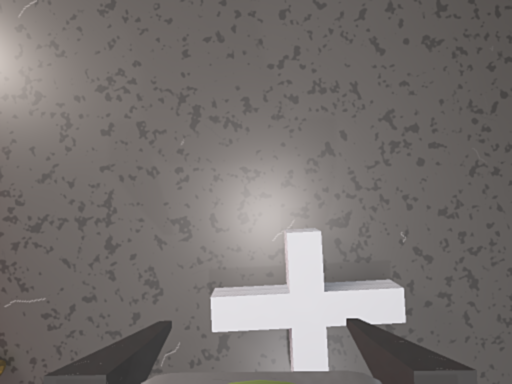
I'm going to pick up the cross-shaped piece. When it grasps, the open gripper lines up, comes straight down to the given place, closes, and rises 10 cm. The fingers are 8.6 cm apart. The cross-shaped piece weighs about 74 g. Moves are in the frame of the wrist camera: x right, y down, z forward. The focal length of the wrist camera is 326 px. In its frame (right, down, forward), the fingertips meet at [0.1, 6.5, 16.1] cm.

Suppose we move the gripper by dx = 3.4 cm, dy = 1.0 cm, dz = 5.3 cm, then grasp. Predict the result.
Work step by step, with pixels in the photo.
Open fingertips: [245, 306] and [376, 304]
Their height above the table: 0.5 cm
Way in: a finger hits the cross-shaped piece at [385, 309].
Answer: A finger hits the cross-shaped piece on the way in.

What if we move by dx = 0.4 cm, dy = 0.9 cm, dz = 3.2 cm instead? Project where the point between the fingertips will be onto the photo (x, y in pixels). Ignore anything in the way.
[265, 316]

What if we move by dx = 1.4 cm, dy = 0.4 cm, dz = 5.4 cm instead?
[280, 295]

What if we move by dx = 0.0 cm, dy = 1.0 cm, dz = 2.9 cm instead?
[258, 319]

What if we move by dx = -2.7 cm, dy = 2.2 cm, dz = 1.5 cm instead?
[208, 352]

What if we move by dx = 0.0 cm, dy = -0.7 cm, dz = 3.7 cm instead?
[258, 286]

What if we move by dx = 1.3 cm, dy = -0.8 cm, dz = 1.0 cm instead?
[283, 300]
